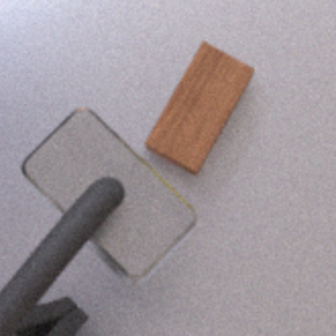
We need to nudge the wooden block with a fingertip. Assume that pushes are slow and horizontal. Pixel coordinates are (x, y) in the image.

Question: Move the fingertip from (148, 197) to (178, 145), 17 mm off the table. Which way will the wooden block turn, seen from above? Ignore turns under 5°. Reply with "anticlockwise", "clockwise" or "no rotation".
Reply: no rotation
